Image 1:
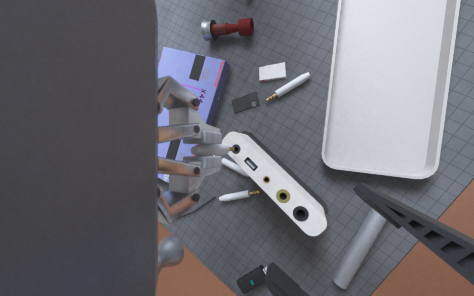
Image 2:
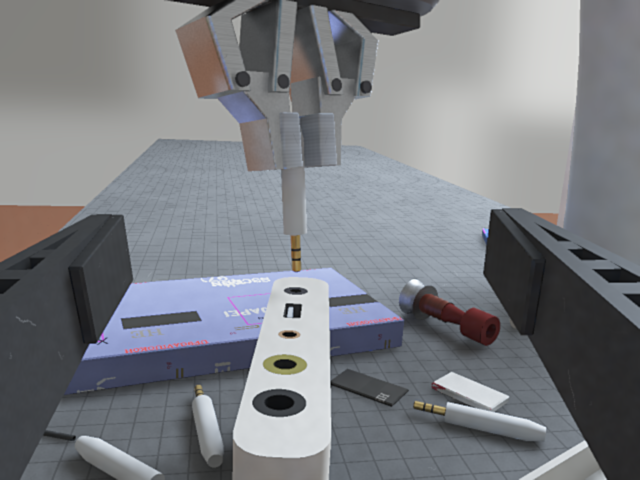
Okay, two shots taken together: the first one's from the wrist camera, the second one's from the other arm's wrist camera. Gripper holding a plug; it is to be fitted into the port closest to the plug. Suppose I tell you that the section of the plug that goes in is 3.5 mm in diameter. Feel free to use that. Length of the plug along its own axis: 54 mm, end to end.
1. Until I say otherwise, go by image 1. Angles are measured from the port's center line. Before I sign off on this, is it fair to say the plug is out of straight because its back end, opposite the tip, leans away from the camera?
Yes
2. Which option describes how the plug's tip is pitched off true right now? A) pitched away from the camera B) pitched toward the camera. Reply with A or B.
B
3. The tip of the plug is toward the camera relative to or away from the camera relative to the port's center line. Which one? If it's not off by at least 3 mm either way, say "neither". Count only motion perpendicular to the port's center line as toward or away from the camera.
neither
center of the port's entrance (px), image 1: (236, 149)
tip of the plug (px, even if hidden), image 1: (232, 148)
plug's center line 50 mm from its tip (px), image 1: (197, 150)
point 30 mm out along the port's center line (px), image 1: (222, 149)
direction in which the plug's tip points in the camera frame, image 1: [0.42, -0.02, 0.91]
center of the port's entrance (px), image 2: (295, 290)
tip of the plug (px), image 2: (296, 271)
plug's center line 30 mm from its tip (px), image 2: (293, 188)
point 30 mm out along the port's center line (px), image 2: (299, 209)
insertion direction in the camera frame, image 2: [-0.05, 0.97, 0.25]
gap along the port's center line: 7 mm
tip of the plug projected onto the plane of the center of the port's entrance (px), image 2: (295, 290)
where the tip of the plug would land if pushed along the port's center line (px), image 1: (235, 149)
